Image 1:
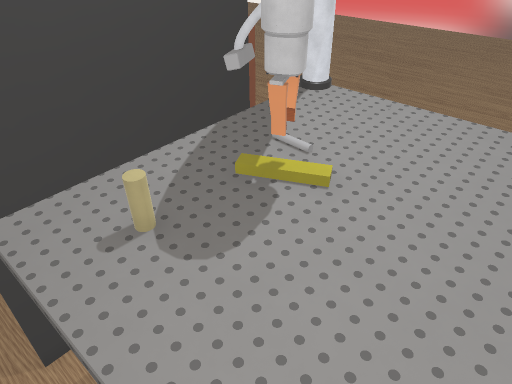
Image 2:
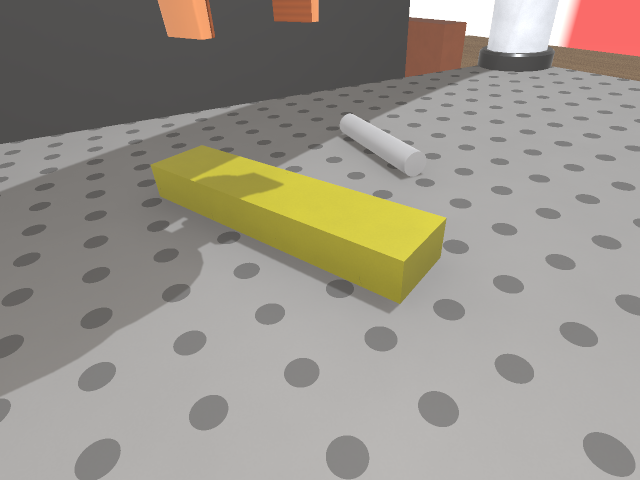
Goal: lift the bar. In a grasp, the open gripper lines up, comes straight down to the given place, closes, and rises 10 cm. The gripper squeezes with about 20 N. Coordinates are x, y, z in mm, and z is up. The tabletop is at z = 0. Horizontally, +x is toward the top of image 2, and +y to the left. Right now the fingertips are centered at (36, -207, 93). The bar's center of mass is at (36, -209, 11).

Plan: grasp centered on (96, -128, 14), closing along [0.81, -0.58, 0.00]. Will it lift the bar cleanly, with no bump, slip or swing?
No.
